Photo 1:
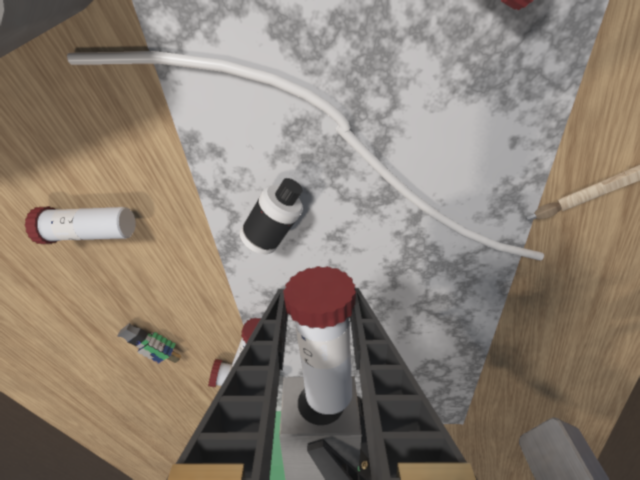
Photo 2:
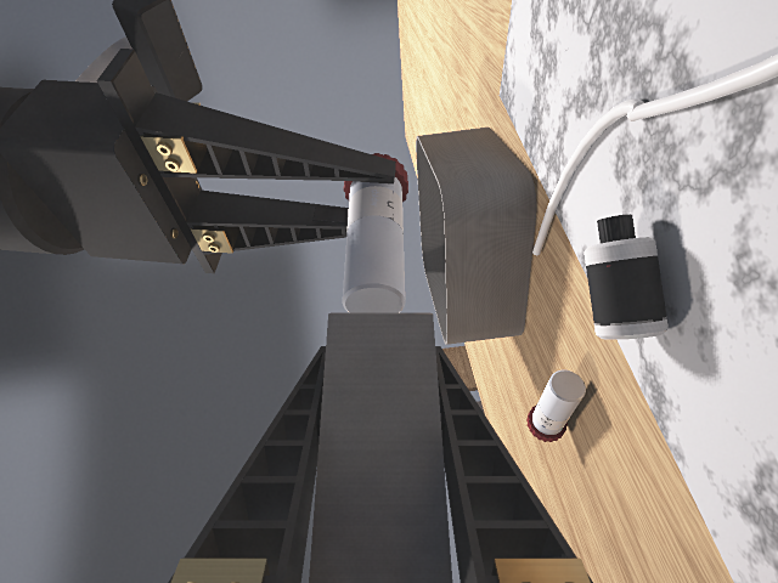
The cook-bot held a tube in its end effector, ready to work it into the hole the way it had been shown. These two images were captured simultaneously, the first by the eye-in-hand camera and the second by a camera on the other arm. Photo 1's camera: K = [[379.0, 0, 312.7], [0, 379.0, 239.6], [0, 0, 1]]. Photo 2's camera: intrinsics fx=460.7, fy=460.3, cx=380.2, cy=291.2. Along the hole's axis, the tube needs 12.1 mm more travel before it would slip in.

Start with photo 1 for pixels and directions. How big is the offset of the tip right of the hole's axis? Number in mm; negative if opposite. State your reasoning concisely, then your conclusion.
Tip at [329, 393], hole at [321, 402]
Gap along the axis ≈ 12.1 mm
Pushed straight in, it lands at [329, 407]
Its miss has a component of 8.1 px right
Scale that way ≈ 1.89 px/mm
Offset = 8.1 / 1.89 = 4.3 mm
Final answer: 4.3
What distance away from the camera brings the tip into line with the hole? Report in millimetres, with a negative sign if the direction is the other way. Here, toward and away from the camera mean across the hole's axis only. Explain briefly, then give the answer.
Photo 1: tip at [329, 393], hole at [321, 402]
Photo 2: tip at [373, 304], hole at [381, 339]
Let g be the gap along the axis, d the offset away from photo 1's camera, and s the offset to the right in photo 1
s ≈ 4.3 mm
In photo 1 it looks 4.1 mm out along the axis: 0.54 g + 0.84 d - 0.02 s = 4.1
In photo 2 it looks 12.7 mm out along the axis: 0.89 g + 0.01 d + 0.46 s = 12.7
Solving: g = 12.1 mm, d = -2.8 mm
Final answer: 2.8
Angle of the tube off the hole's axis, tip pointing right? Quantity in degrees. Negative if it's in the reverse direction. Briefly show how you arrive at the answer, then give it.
Tip at [329, 393]
50 mm back along its center line: [322, 324]
If it were straight, that would be at [328, 324]
The difference has a component of 6.1 px left
At about 2.3 px/mm, that's 6.1 / 2.3 = 2.7 mm
Its back end leans asin(2.7 / 50) = 3° that way, so its tip points right
Final answer: 3
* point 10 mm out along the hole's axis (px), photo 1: [320, 391]
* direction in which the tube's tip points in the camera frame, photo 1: [0.08, 0.83, 0.55]
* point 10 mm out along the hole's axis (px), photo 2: [381, 315]
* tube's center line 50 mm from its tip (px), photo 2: [375, 210]
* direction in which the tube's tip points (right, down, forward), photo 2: [-0.01, 0.80, -0.60]
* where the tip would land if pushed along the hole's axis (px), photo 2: [373, 333]
